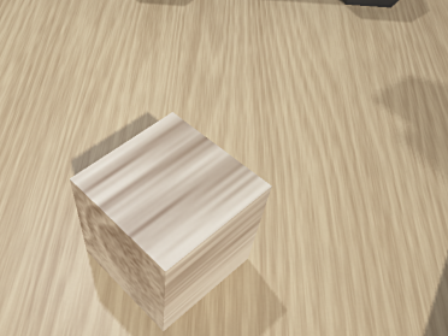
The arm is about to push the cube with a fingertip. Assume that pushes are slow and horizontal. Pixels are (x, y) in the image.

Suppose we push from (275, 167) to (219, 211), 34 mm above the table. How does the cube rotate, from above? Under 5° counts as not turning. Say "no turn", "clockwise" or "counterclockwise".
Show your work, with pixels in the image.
In the image, it goes mostly left.
The center of mass is at (167, 222). Projected to the push's height, it's at (168, 208).
The push's line passes below the center of mass.
Pushing left, below the center of mass, turns it clockwise.
Answer: clockwise
